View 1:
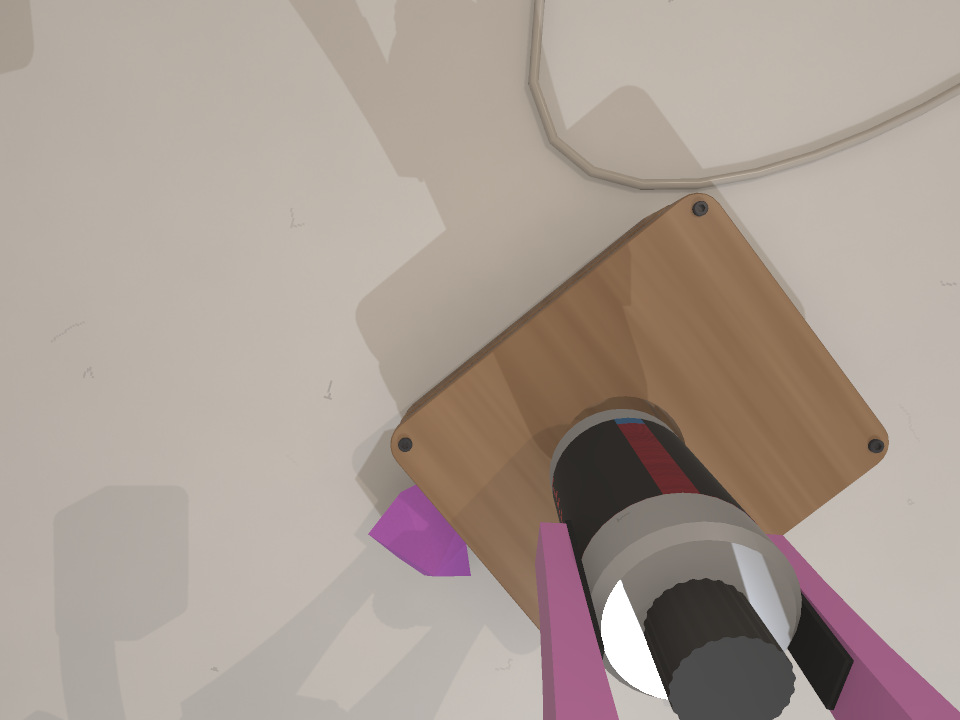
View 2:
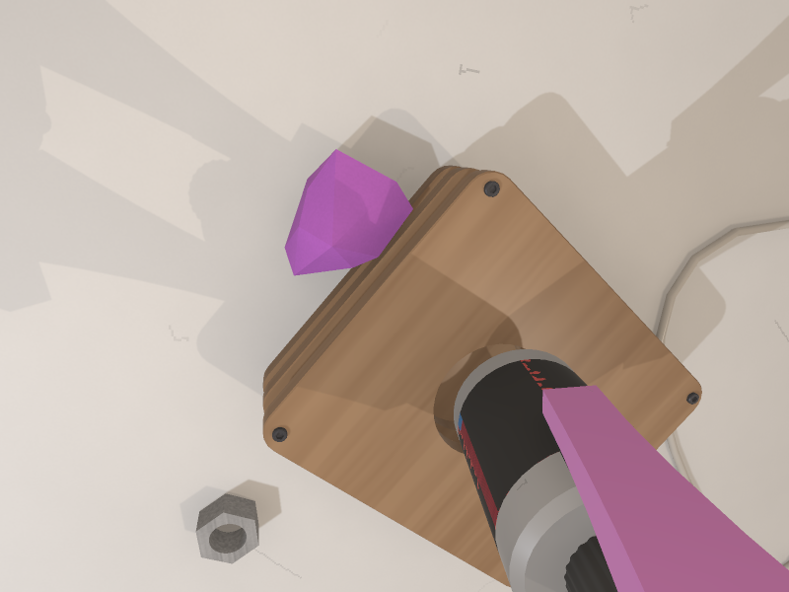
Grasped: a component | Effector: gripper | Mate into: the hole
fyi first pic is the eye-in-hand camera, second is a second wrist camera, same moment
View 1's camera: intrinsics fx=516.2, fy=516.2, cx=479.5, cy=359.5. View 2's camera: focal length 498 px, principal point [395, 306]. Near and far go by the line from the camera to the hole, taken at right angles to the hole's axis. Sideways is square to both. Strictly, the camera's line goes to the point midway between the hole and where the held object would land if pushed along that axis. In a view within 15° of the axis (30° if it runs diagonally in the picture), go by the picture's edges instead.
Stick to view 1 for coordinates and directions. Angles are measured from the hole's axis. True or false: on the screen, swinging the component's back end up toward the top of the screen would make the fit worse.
False
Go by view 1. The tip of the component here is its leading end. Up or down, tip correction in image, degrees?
Down 9°
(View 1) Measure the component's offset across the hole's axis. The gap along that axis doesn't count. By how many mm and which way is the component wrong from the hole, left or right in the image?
5.7 mm left
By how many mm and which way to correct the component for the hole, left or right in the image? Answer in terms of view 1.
5.7 mm right
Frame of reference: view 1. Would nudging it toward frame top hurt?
Yes
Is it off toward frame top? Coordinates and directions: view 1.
Yes
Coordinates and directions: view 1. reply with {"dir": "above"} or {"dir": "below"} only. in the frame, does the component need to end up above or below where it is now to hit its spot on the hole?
{"dir": "below"}
